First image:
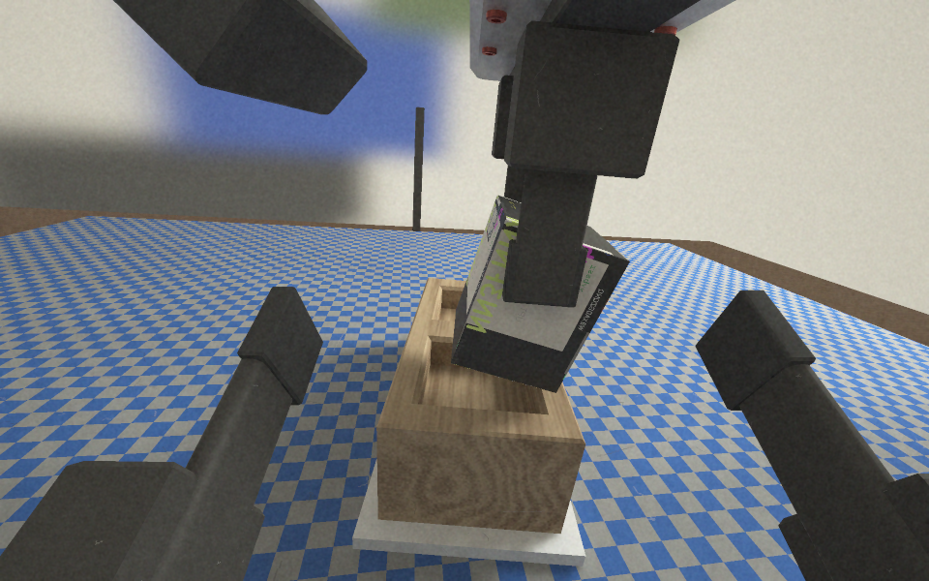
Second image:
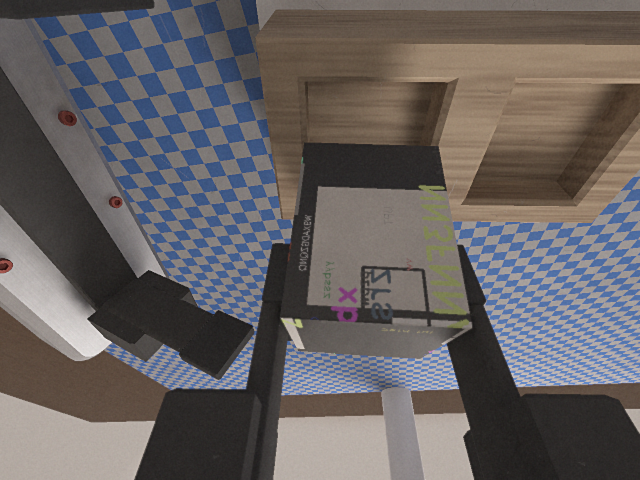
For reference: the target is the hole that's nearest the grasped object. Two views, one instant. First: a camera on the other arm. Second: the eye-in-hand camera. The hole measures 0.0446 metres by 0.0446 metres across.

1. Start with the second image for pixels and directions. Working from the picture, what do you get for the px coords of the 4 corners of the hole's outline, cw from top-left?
(304, 83), (450, 84), (416, 200), (309, 199)
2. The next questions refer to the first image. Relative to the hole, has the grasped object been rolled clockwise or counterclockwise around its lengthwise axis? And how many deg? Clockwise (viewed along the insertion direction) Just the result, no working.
0 degrees
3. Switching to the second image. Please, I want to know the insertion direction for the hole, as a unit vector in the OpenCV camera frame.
[0.02, -0.73, 0.68]
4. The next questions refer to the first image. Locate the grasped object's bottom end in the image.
(500, 347)
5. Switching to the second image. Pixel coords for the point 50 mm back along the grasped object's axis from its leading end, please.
(364, 333)
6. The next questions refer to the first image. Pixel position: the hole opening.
(479, 369)
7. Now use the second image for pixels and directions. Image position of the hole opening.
(369, 151)
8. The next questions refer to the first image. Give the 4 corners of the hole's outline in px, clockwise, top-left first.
(431, 337), (525, 345), (542, 410), (417, 400)
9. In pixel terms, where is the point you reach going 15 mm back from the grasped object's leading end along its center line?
(514, 315)
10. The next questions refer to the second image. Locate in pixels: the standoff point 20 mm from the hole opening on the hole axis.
(374, 183)
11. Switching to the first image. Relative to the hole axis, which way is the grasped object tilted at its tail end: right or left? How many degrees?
right, 14 degrees
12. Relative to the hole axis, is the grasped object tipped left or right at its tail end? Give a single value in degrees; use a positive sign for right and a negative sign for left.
14
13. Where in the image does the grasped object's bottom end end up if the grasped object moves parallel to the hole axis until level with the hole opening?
(496, 373)
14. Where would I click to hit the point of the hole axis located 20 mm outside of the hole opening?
(484, 326)
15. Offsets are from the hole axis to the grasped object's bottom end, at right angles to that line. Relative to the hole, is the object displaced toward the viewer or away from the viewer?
Toward the viewer
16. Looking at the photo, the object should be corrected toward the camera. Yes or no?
No
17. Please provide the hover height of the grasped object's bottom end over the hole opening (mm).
12.5 mm
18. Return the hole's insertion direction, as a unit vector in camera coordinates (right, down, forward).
[-0.08, 0.92, 0.38]
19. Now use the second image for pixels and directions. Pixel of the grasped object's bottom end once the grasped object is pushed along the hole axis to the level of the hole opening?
(361, 168)
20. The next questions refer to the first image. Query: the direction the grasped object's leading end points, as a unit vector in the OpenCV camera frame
[-0.31, 0.86, 0.41]
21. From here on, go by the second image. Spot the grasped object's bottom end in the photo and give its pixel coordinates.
(364, 188)
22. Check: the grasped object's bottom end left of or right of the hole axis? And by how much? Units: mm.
left, 3.6 mm
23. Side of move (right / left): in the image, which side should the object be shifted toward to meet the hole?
Right
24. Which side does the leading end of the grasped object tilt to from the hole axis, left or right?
right
